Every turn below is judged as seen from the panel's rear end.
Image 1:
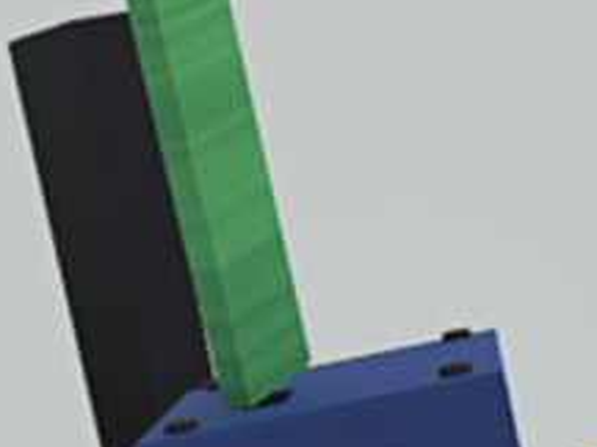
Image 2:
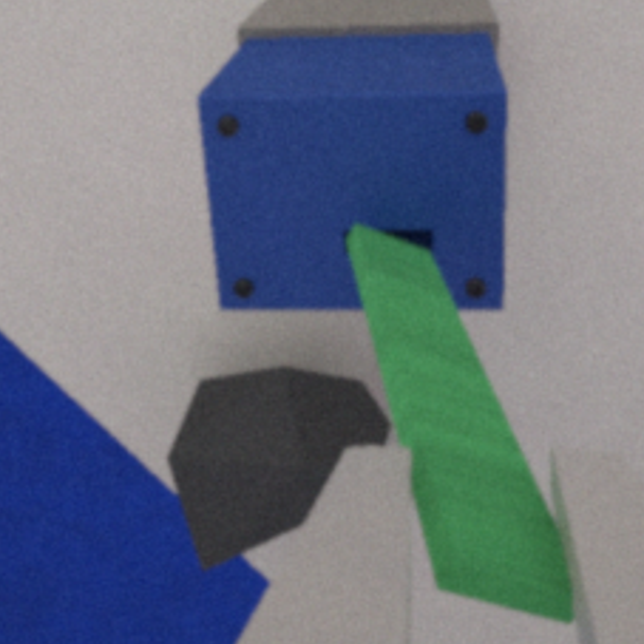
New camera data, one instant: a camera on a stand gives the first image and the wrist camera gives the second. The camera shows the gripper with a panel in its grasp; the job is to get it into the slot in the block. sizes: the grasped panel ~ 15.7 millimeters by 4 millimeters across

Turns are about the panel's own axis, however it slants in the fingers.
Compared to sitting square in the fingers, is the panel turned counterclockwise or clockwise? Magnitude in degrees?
28° clockwise
